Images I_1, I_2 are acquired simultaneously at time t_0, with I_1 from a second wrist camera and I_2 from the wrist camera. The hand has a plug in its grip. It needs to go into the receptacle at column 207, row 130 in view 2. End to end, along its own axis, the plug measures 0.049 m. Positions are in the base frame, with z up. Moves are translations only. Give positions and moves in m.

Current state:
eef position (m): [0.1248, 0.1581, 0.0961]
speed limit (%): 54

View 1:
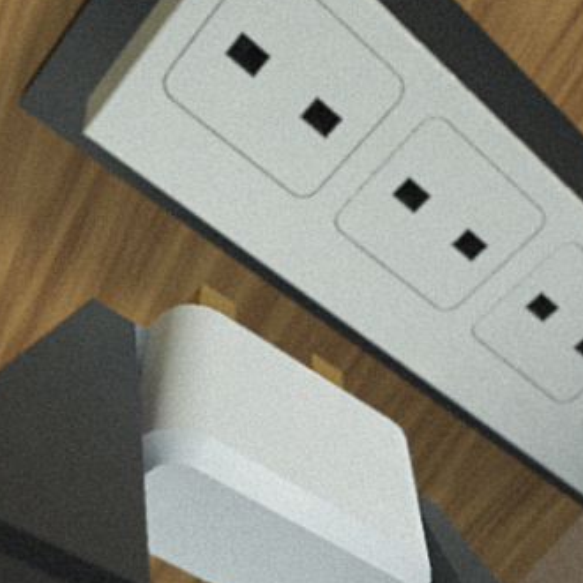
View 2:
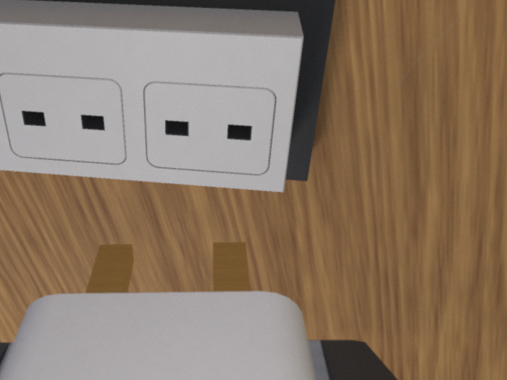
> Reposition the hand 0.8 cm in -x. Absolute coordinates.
[0.1168, 0.1581, 0.0961]
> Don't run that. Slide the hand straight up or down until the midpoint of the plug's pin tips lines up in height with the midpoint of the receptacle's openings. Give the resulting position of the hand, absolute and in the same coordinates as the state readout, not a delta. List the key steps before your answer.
Now at [0.1248, 0.1581, 0.0961]
Move by [0.0000, 0.0000, -0.0755]
x: 0.1248 + 0.0000 = 0.1248
y: 0.1581 + 0.0000 = 0.1581
z: 0.0961 - 0.0755 = 0.0206
So: [0.1248, 0.1581, 0.0206]
